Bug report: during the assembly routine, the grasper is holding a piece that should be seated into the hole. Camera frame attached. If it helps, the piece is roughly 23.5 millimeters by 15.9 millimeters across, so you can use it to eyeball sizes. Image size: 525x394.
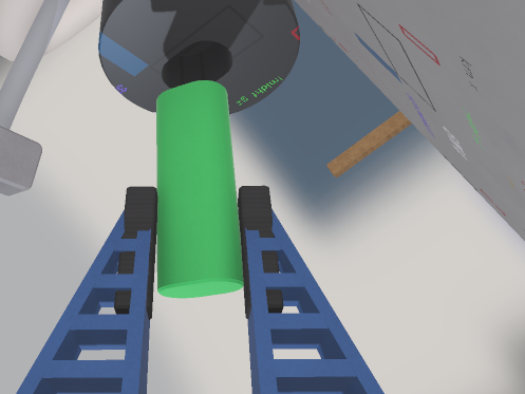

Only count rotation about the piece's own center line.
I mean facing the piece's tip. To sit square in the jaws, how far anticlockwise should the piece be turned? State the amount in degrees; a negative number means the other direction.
25
